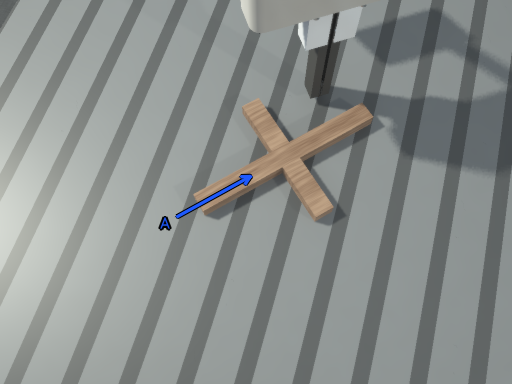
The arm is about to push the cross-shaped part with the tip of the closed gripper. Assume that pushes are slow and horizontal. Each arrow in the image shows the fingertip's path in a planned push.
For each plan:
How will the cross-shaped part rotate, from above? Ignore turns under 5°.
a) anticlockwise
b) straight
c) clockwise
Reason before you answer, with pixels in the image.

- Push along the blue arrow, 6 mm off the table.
Center of mass: (285, 157)
Path: (177, 216) to (250, 176)
Looking along the push, its line passes 1 mm left of the center of mass.
That leaves almost no lever to turn it.
Answer: b
